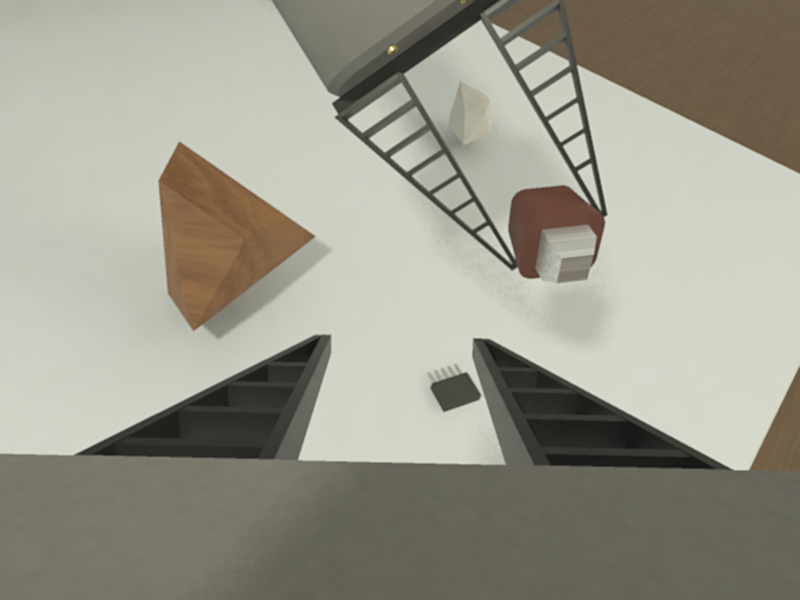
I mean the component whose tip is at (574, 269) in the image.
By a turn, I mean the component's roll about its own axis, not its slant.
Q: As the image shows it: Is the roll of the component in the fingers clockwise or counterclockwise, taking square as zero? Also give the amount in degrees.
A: Clockwise, 32 degrees

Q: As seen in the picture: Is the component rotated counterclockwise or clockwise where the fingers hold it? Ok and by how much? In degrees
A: Clockwise, 32 degrees

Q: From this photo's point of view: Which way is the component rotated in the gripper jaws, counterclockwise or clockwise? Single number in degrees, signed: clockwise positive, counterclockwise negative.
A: 32

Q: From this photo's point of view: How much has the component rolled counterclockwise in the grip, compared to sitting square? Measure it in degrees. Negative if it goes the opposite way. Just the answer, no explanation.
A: -32
